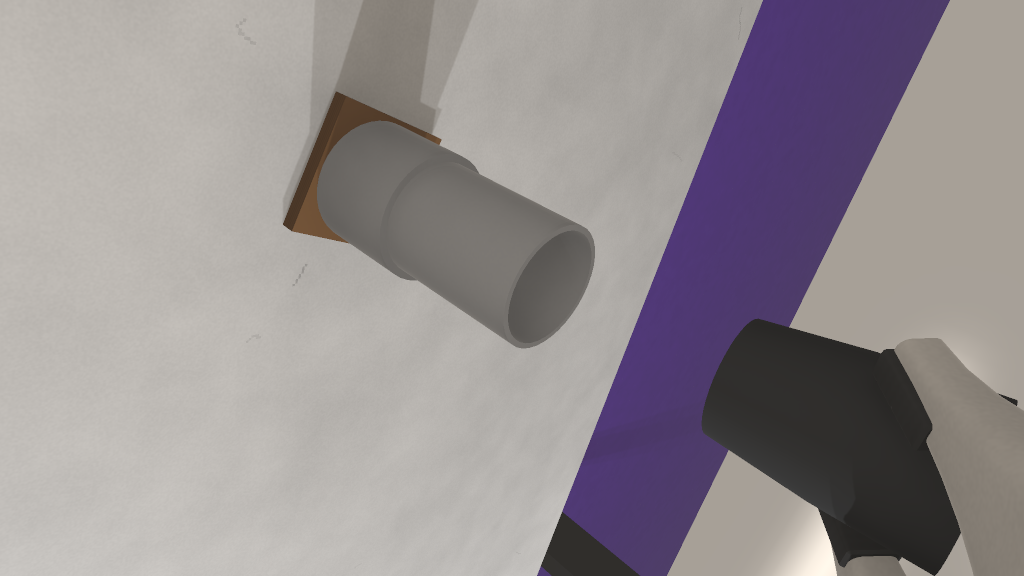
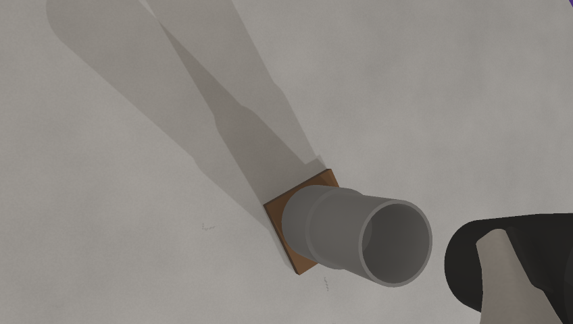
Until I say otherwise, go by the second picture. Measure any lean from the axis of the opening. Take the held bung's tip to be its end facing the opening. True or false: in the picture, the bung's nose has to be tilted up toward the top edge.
True
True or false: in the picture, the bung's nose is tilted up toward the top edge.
False
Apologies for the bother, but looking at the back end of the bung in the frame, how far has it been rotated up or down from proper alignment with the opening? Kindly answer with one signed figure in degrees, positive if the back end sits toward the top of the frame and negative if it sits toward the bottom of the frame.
+4°
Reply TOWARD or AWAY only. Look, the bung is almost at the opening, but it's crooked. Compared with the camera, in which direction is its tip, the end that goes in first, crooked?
AWAY
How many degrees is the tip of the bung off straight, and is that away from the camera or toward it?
4°, away from the camera
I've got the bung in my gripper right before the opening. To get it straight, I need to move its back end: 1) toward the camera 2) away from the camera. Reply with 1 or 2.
2
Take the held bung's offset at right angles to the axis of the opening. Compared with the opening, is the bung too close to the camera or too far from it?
Too close
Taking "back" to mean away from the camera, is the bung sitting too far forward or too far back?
too far forward
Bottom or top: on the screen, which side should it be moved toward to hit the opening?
bottom
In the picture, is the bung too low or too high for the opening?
It's too high in the picture.
